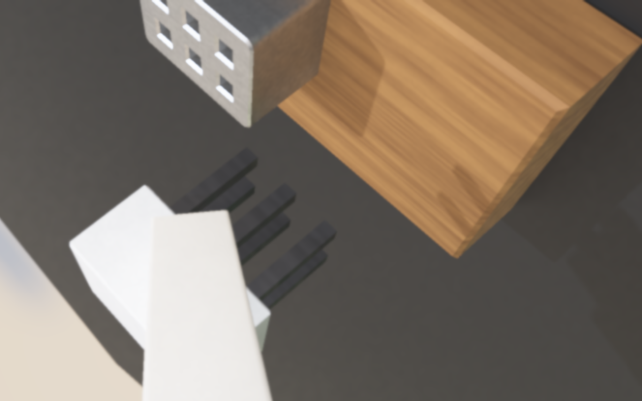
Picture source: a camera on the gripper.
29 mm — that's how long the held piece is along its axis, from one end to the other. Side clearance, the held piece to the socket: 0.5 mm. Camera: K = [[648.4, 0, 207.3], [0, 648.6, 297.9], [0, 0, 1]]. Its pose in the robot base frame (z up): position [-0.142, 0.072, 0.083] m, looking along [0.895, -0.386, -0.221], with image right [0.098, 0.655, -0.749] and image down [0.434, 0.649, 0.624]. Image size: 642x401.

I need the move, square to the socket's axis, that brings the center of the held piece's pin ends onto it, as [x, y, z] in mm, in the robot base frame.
[-3.9, -32.6, 0.0]

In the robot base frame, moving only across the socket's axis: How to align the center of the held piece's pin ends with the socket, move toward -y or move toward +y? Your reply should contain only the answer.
-y

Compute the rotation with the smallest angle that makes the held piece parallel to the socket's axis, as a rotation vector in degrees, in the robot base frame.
[0, 0, 0]

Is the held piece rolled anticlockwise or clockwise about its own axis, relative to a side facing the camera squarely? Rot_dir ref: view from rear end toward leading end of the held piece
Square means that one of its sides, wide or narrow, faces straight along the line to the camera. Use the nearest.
Anticlockwise

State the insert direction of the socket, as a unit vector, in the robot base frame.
[0.00, 0.00, -1.00]

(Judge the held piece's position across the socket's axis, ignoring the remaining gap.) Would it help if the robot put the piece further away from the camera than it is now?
Yes

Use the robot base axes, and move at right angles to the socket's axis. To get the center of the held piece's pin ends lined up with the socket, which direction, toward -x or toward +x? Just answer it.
-x

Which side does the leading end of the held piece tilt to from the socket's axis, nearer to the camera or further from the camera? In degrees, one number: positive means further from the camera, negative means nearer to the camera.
0

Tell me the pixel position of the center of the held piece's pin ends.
[287, 205]

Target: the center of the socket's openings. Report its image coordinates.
[191, 42]

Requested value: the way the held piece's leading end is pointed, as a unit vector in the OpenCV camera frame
[0.75, -0.62, 0.22]

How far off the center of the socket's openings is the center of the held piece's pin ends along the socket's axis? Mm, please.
10 mm

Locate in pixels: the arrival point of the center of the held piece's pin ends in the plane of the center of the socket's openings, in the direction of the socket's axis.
[332, 168]
